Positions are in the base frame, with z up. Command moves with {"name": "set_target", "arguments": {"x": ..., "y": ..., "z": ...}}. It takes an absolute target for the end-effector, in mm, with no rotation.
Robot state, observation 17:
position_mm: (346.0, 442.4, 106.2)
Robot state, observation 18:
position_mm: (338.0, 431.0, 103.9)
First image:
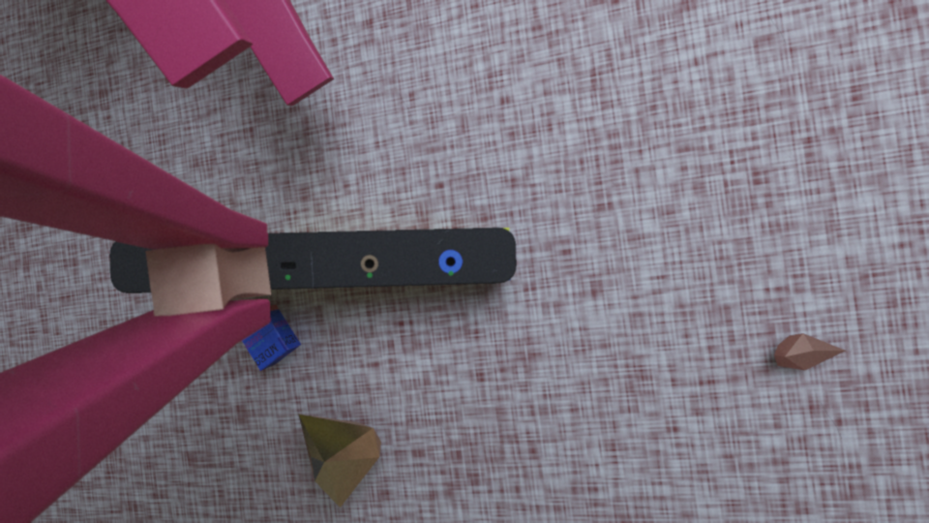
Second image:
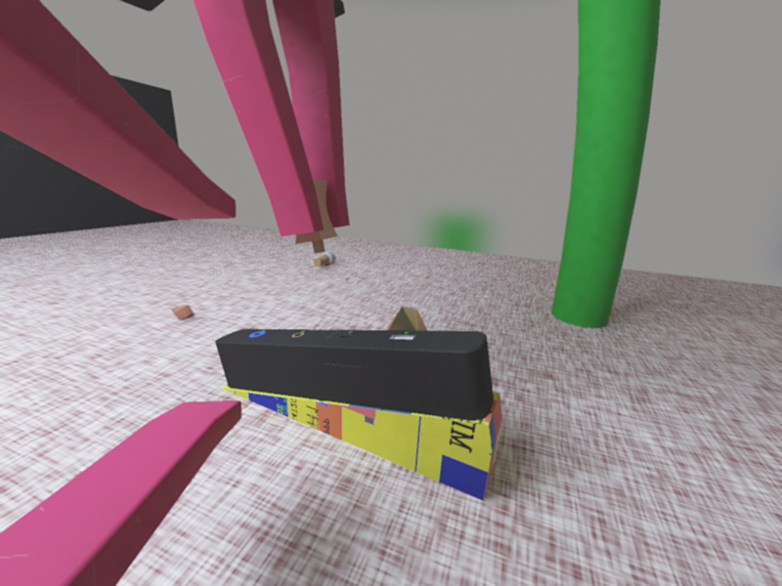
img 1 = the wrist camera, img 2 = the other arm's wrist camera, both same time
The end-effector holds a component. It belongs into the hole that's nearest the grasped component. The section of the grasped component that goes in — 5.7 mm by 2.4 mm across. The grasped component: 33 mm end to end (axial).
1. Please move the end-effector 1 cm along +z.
{"name": "set_target", "arguments": {"x": 338.0, "y": 431.0, "z": 113.9}}
